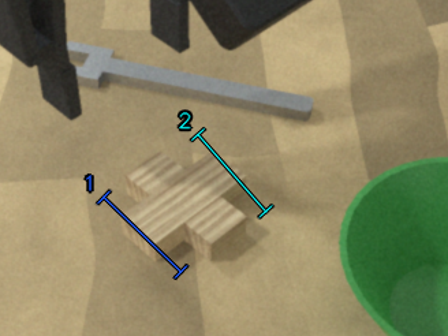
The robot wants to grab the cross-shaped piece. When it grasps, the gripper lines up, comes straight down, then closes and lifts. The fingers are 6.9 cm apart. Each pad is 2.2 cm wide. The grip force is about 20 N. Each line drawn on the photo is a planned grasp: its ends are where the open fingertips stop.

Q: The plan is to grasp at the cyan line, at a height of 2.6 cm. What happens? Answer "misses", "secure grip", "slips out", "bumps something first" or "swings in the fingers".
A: misses
